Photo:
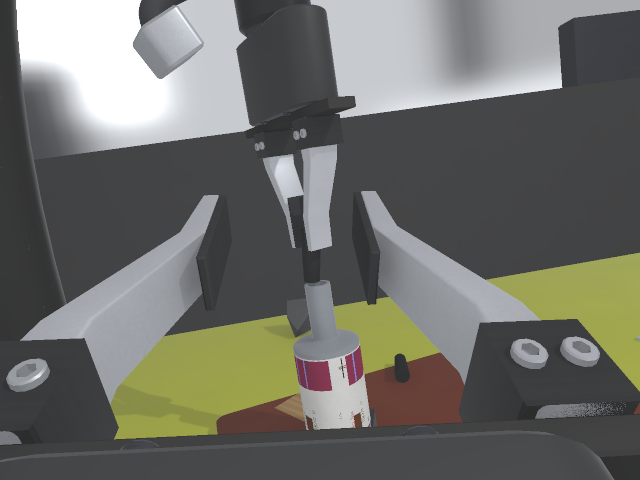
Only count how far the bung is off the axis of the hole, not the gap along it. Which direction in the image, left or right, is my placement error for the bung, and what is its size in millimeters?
Left, 3.1 mm
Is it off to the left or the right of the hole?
left
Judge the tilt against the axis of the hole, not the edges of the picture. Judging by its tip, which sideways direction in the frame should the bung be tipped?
Right
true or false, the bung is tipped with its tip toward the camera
false
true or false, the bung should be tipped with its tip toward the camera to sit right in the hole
true
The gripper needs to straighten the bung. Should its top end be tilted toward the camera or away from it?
away
